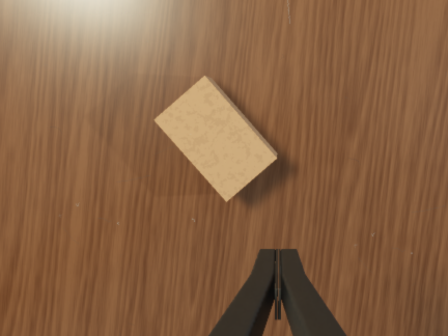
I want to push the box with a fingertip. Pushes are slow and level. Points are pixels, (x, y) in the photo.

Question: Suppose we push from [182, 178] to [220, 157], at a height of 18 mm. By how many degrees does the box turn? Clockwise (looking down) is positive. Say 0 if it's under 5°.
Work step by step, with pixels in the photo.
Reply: In the photo, it goes mostly right.
The center of mass is at [218, 137].
The push's line passes below the center of mass.
Pushing right, below the center of mass, turns it counterclockwise.
Answer: -25
